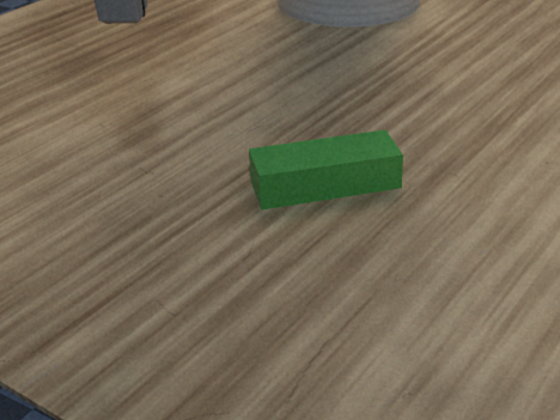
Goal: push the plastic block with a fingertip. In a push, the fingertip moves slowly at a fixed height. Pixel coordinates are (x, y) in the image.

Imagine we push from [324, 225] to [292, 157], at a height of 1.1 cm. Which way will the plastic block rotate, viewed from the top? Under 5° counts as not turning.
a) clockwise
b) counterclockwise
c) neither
a
